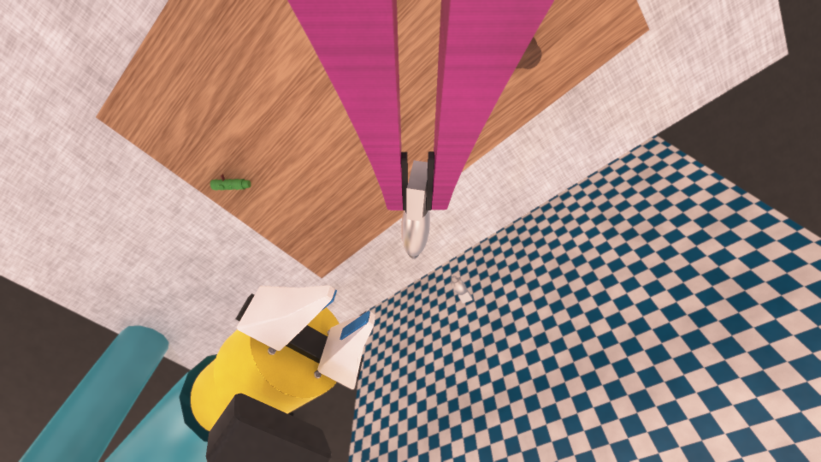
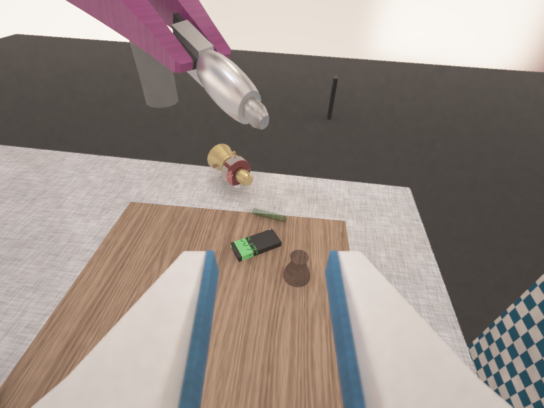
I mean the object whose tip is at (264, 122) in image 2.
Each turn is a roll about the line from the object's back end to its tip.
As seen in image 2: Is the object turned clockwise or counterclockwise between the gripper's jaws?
Counterclockwise

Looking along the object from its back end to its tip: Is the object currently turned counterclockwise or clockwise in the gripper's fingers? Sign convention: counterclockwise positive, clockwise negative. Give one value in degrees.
-9

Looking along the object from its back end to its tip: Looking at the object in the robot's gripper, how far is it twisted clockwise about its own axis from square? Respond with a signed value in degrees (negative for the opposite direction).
9

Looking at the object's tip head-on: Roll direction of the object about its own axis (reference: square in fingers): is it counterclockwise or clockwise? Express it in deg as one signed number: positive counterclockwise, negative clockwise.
9
